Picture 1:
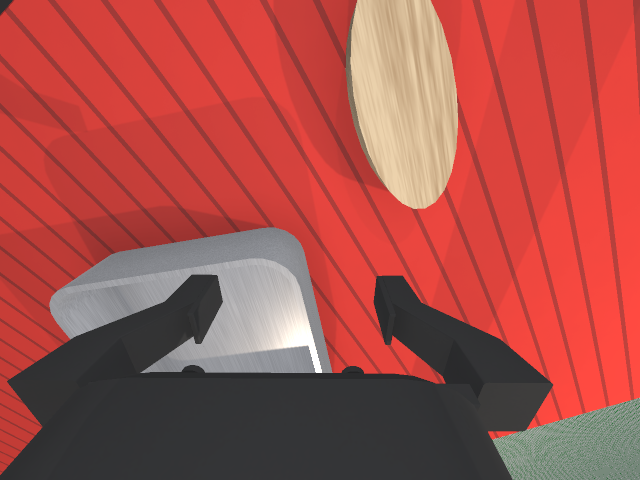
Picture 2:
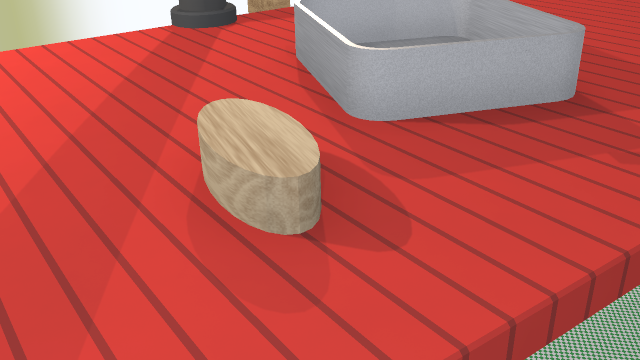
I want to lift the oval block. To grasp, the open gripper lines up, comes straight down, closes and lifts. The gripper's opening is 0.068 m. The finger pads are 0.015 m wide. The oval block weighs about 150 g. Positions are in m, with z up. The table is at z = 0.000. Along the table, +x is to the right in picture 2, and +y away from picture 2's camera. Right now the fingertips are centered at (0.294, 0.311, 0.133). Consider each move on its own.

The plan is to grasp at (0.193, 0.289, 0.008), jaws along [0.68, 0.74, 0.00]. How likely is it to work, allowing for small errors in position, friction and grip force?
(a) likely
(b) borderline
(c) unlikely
c

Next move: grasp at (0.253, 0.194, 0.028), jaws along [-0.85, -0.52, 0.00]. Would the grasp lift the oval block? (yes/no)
yes

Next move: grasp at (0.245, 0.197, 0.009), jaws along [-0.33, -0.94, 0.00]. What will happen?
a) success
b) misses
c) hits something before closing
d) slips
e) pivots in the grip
c

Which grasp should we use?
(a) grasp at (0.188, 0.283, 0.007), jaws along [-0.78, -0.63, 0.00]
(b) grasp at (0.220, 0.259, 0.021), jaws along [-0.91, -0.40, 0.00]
(b)

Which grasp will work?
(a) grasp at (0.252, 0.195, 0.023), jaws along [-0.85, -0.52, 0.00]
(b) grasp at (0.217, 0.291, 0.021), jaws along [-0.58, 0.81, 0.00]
(a)

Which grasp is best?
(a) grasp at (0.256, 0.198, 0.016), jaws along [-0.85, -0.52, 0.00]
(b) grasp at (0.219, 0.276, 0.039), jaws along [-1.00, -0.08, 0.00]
(a)

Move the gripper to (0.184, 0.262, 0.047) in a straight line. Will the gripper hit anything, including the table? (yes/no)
no

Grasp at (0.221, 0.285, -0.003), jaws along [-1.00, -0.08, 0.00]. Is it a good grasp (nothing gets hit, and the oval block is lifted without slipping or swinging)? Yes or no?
No
